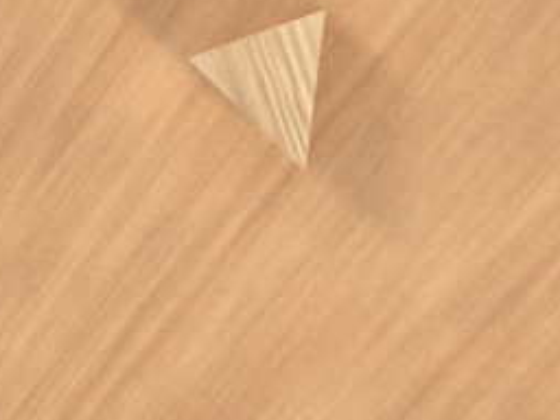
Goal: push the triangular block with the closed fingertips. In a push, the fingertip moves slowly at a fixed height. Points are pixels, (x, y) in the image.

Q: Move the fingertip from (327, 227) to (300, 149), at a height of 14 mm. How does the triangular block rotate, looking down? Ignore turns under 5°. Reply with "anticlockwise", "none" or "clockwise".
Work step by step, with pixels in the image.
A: In the image, it goes mostly up.
The center of mass is at (275, 78).
The push's line passes through the center of mass.
Pushing up, through the center of mass, slides it with almost no turn.
Answer: none
